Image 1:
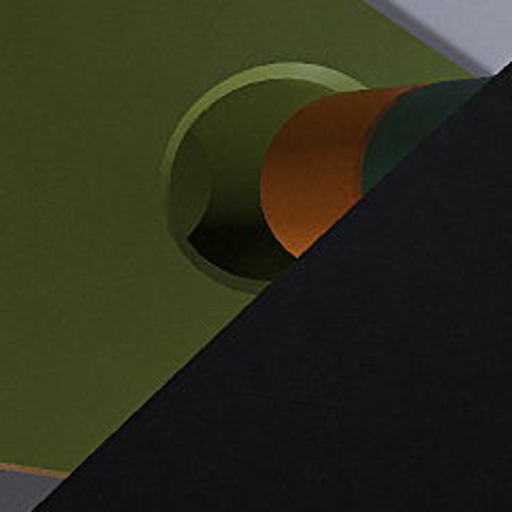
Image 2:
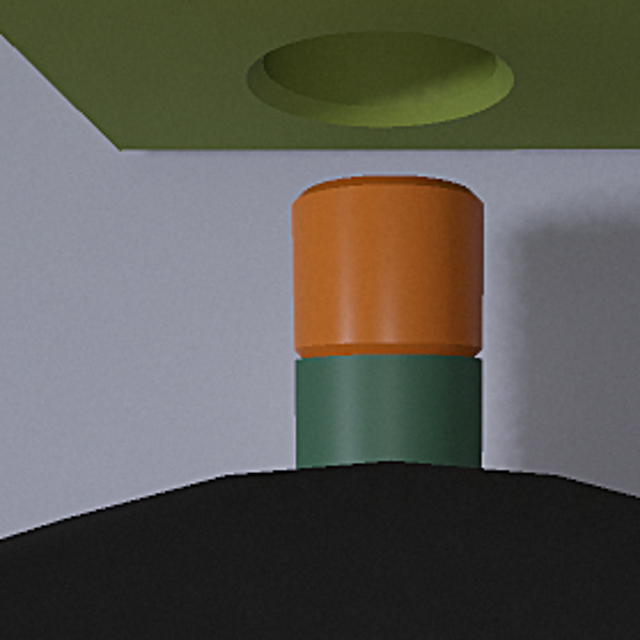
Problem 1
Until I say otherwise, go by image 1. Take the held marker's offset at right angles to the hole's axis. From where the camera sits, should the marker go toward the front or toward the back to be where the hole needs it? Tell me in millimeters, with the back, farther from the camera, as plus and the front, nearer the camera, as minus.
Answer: +1.0 mm
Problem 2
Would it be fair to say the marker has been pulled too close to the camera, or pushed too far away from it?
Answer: pulled
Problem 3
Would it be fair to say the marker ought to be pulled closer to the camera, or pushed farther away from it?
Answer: pushed
